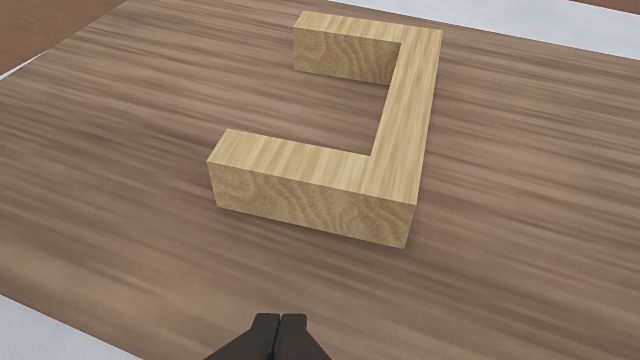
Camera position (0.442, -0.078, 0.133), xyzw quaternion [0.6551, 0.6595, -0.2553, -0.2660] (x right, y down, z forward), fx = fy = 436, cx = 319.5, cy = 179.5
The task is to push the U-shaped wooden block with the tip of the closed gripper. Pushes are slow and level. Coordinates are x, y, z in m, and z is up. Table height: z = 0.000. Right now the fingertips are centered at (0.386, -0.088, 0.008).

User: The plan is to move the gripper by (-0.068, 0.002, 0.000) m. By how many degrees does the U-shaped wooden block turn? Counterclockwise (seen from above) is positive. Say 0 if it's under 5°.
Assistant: -7

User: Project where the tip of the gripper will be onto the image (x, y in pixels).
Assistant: (296, 168)

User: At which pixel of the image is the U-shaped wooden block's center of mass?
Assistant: (365, 111)

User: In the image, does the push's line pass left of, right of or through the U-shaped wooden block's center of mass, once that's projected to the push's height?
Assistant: Left of it

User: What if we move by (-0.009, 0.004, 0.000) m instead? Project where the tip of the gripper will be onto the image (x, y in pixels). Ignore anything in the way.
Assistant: (294, 304)

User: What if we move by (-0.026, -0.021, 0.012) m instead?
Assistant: (216, 236)

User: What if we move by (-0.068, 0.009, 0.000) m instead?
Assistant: (313, 168)

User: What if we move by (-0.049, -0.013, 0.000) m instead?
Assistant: (253, 204)
